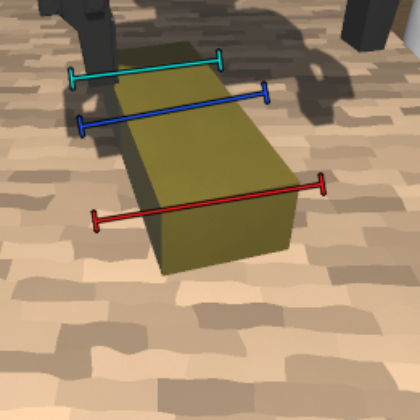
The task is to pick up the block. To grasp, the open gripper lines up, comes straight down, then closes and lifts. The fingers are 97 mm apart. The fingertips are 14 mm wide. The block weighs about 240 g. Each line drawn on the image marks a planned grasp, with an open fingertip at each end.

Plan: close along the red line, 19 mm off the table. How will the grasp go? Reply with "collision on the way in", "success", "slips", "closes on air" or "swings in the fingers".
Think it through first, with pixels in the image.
Open fingertips: (95, 221) and (322, 184)
Way in: clear.
The fingers overlap it by 17 mm from their tips.
Width at the pads: 54 mm
Once gripped, the pads press on it head-on.
Weight: about 240 g
Center of mass: (178, 134), 51 mm horizontally from the middle of where it's gripped
The pads can hold that.
Answer: success
